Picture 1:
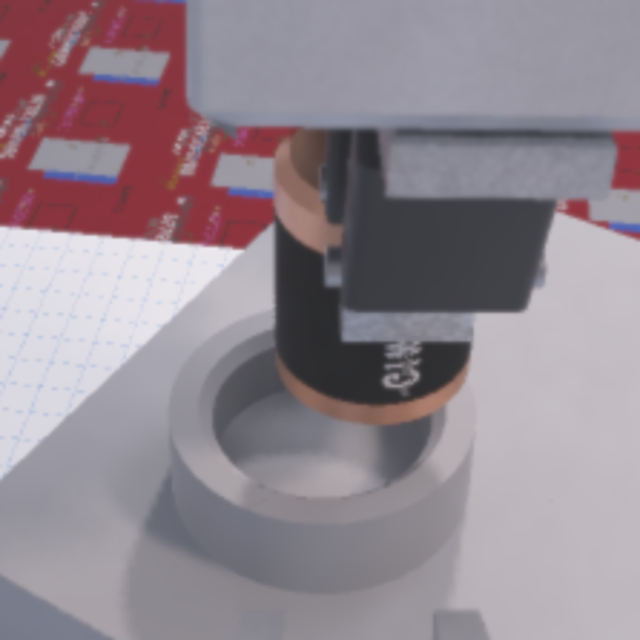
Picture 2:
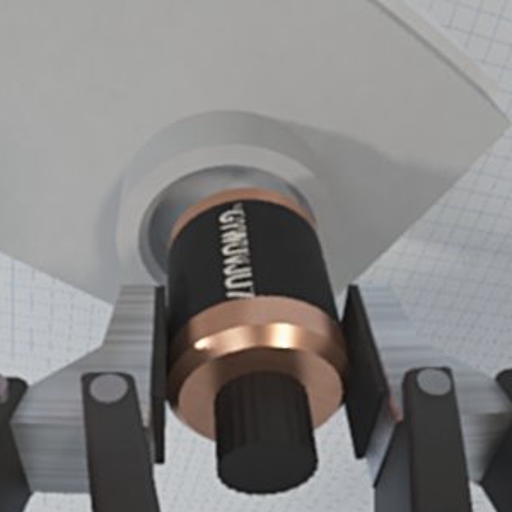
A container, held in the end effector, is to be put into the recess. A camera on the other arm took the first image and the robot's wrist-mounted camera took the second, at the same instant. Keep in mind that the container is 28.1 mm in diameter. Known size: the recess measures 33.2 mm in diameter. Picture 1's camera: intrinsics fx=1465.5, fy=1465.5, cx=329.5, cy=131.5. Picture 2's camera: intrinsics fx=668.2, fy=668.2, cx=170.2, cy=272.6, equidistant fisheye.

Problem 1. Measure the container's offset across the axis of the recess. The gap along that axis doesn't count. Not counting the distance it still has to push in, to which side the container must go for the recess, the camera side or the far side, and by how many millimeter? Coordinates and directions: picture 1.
To the far side, 1.4 mm.
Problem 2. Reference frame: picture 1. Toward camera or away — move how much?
1.4 mm away from the camera.
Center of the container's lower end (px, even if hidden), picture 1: (371, 364)
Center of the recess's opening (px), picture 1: (322, 404)
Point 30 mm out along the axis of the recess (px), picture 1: (325, 246)
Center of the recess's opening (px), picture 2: (228, 242)
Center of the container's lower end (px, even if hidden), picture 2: (243, 244)
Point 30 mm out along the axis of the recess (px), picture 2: (237, 349)
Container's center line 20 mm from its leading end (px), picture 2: (251, 318)
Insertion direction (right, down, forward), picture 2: [0.01, -0.65, 0.76]
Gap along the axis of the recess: 9.7 mm
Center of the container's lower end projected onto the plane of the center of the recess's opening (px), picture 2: (239, 214)
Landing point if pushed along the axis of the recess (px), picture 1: (369, 412)
